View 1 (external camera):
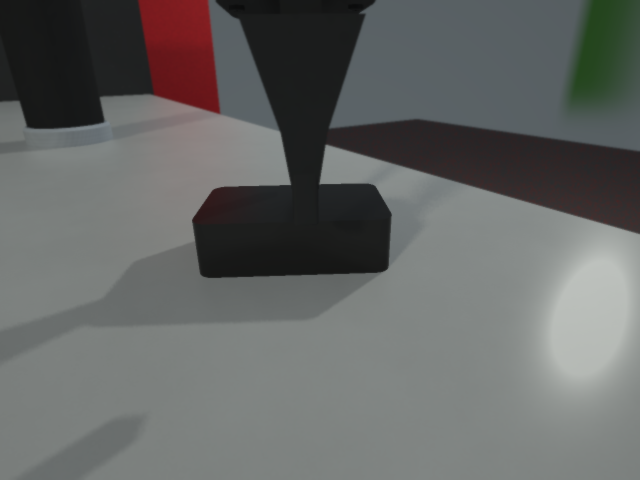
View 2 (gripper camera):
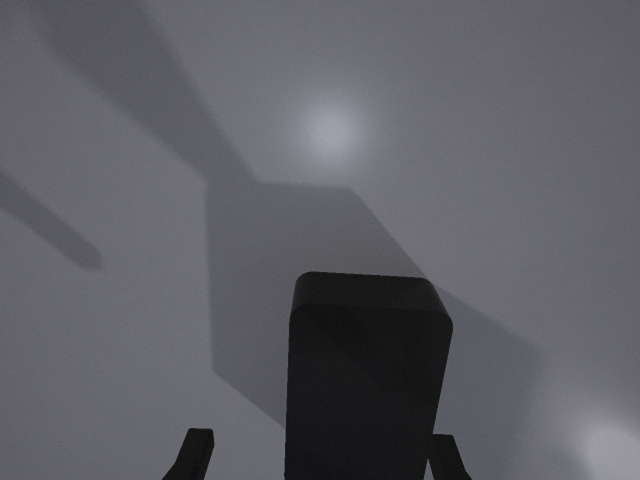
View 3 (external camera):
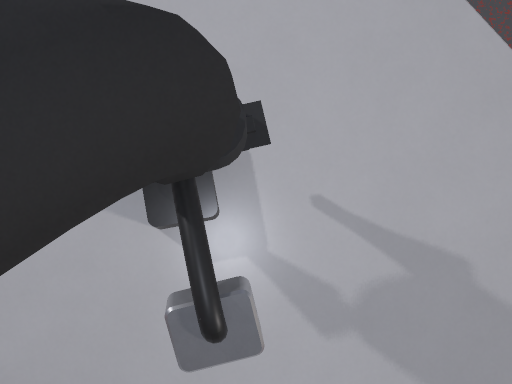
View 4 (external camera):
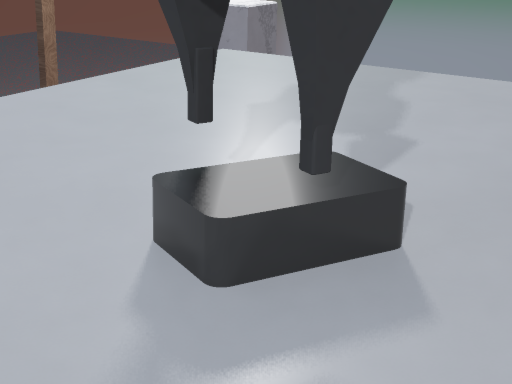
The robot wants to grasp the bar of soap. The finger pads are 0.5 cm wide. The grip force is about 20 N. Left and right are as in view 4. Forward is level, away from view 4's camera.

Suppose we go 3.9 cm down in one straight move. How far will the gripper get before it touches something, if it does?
About 1.2 cm
